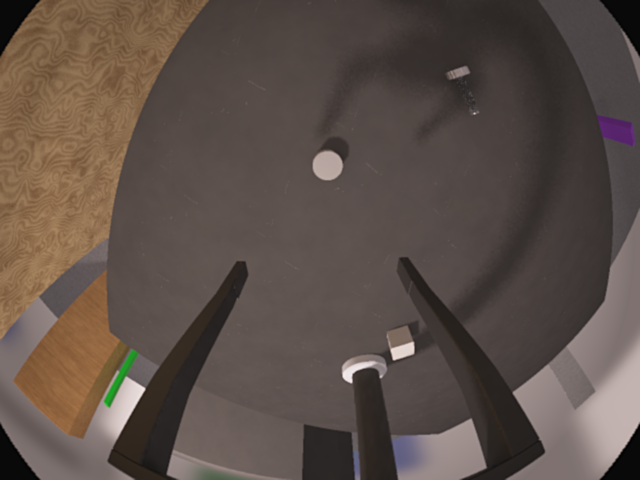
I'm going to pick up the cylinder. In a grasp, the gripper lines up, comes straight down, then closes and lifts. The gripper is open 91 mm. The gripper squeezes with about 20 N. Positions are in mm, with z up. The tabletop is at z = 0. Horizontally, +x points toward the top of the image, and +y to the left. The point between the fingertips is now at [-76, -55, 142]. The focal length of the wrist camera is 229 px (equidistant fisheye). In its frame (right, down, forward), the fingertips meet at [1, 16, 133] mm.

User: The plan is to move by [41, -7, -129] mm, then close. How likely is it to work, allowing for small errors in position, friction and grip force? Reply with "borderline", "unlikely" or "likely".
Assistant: likely

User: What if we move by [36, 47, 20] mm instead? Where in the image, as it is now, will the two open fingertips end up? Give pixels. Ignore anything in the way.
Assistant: [150, 229] and [320, 222]

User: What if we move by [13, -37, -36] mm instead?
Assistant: [310, 224] and [431, 222]

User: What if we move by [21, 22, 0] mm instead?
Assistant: [207, 236] and [365, 232]

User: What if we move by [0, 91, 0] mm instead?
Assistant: [138, 263] and [246, 264]
